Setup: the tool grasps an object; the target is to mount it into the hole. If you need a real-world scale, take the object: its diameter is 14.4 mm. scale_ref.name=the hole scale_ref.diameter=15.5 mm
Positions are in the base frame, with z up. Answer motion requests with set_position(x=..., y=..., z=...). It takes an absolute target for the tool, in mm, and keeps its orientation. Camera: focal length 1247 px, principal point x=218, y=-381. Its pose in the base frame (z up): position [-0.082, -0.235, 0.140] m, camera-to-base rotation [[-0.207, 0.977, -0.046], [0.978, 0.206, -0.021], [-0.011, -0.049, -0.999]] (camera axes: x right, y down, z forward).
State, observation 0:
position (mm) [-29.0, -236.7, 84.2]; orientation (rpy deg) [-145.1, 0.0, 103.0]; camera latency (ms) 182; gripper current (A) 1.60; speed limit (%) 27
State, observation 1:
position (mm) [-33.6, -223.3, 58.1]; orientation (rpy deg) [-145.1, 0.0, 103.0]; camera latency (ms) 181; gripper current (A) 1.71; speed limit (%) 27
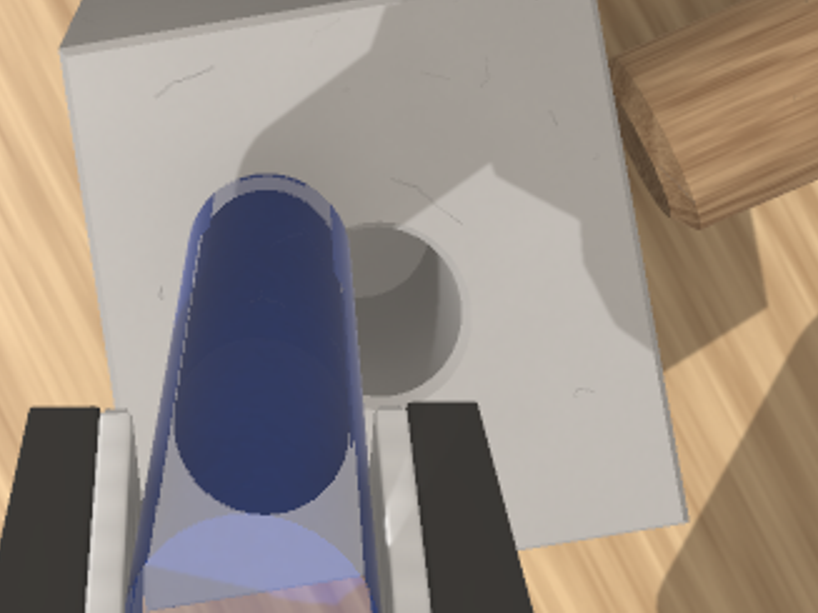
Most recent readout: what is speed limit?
27%
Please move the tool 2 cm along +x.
set_position(x=-13.6, y=-223.3, z=58.1)
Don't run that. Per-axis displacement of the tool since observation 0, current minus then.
[-4.6, 13.4, -26.1]
